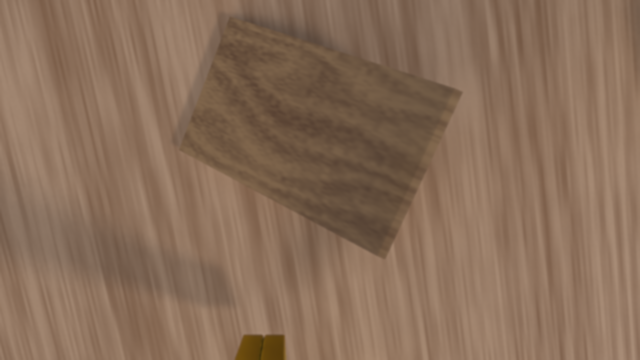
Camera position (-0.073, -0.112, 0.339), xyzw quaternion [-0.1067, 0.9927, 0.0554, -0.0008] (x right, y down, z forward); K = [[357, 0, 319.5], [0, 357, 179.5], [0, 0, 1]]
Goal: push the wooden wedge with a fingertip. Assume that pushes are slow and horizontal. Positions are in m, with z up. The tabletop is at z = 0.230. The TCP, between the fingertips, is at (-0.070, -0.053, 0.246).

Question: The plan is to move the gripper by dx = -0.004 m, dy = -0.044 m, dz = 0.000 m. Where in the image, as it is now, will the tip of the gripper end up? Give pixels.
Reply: (311, 197)

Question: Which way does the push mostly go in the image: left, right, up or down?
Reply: up

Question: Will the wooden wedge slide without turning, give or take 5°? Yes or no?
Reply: Yes
